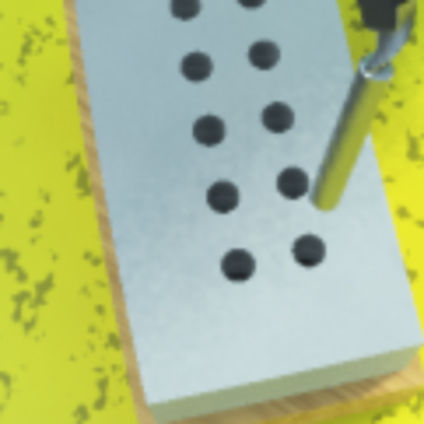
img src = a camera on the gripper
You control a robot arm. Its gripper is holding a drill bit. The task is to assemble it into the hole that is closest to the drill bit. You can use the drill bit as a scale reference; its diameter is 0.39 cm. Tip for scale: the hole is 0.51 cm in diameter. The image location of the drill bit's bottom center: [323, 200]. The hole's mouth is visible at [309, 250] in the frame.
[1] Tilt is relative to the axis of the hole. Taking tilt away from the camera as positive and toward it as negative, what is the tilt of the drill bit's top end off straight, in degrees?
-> +18°
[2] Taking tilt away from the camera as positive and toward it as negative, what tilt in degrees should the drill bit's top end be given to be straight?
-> -18°
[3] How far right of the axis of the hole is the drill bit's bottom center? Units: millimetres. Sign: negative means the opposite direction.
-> 0.4
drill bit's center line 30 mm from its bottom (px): [388, 37]
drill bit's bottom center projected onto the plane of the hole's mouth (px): [309, 263]
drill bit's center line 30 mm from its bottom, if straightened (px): [345, 106]
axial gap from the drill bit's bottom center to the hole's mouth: 29.8 mm
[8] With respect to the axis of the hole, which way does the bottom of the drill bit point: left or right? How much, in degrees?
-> left, 5 degrees
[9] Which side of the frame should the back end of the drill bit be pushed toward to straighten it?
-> Left
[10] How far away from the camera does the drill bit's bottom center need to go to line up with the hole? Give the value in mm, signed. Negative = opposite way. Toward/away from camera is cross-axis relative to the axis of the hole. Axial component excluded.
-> 1.9
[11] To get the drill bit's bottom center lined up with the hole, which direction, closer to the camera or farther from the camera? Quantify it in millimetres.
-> farther, 1.9 mm
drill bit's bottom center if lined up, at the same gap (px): [323, 185]
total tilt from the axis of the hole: 19 degrees
